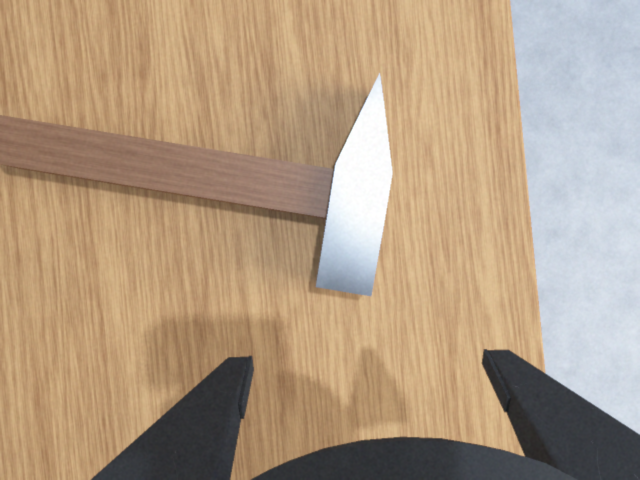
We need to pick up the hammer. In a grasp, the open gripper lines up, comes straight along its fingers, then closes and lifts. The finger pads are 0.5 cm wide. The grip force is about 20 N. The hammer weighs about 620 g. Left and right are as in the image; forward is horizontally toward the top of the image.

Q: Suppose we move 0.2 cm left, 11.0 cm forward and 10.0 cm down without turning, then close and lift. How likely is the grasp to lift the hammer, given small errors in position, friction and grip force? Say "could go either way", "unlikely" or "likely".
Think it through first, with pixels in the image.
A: Open fingertips: (282, 79) and (408, 73)
Their height above the table: 3.7 cm
Way in: clear.
Between the pads: nothing. They close 0.8 cm short of it.
Answer: unlikely

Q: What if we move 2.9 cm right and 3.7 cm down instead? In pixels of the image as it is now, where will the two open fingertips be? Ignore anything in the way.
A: (353, 332) and (530, 327)

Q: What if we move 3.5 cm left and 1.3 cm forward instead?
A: (124, 311) and (351, 305)

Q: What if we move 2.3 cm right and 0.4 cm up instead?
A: (338, 367) and (577, 360)

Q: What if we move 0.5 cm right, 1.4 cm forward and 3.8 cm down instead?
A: (284, 291) and (459, 286)

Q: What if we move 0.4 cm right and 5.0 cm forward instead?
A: (266, 176) and (496, 168)

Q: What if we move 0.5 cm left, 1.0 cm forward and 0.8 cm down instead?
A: (241, 321) and (456, 314)

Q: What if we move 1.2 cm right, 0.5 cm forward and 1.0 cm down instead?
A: (301, 337) and (514, 331)

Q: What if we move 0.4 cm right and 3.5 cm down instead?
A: (283, 333) and (460, 328)
